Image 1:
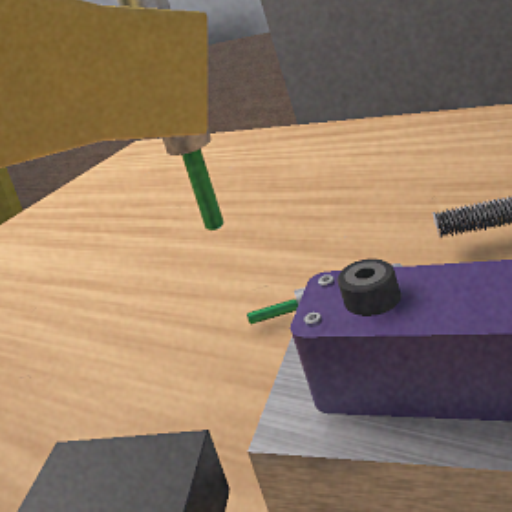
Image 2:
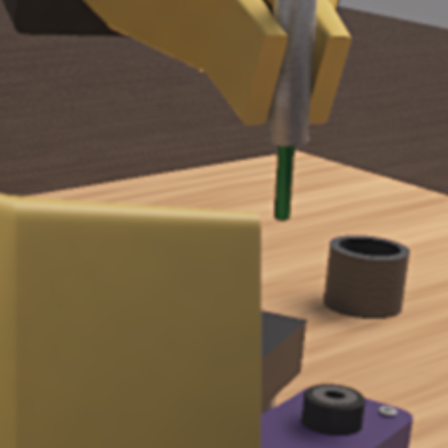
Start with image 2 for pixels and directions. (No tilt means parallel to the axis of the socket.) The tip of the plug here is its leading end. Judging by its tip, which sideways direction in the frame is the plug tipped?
Right
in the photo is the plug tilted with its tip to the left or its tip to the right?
right
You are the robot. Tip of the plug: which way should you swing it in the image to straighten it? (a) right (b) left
b
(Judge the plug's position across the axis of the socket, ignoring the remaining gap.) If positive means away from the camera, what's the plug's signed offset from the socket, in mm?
+28.7 mm
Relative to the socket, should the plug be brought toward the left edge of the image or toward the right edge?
It should be brought toward the right edge.
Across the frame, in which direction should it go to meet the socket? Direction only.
right
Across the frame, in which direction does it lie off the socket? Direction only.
left
